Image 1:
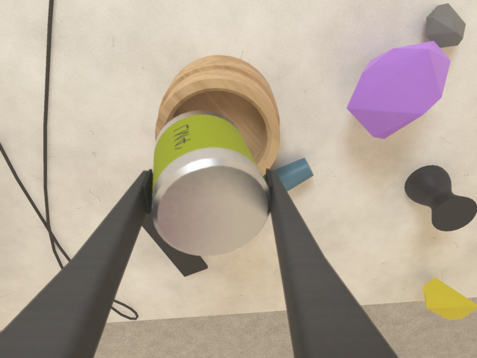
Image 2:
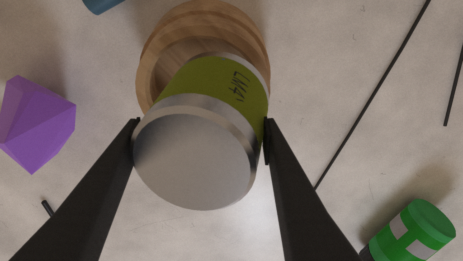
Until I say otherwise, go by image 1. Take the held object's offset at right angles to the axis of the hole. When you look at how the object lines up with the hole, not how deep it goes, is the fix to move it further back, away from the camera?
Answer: No
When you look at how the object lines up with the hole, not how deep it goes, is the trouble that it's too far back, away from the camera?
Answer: Yes
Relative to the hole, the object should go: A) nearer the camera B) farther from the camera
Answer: A
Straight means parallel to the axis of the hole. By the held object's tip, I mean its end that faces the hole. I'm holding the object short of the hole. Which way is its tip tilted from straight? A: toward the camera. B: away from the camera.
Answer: B
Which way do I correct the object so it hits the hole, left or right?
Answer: right
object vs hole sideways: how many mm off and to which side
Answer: 8.7 mm, left
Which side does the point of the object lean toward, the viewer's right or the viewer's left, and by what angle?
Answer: The viewer's left, 10°
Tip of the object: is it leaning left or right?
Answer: Left.
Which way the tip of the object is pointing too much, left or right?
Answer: It points too much to the left.
